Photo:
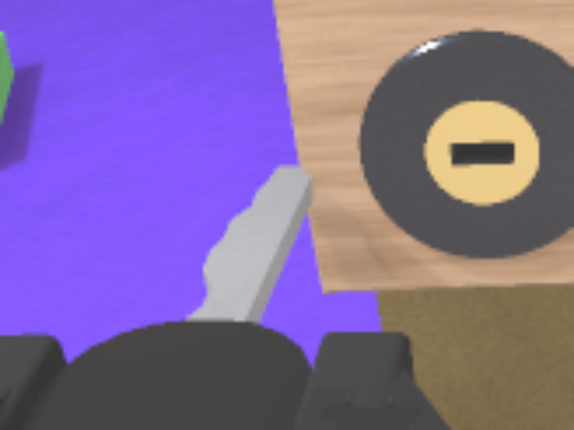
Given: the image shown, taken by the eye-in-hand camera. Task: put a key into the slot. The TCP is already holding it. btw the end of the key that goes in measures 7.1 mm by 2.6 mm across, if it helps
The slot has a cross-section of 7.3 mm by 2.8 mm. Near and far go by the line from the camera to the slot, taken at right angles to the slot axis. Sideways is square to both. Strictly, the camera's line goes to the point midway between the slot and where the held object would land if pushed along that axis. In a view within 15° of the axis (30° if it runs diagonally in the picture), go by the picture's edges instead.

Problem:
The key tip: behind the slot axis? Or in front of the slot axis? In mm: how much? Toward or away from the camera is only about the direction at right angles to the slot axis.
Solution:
9.6 mm behind
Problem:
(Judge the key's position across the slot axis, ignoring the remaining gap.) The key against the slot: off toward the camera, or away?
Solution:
away
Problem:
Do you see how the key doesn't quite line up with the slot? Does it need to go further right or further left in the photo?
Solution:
It needs to go further right.
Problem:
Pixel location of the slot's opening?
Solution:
(482, 153)
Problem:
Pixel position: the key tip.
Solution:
(288, 176)
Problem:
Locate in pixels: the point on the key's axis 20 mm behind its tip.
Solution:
(243, 265)
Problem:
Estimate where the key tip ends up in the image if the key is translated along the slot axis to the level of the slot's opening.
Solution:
(293, 167)
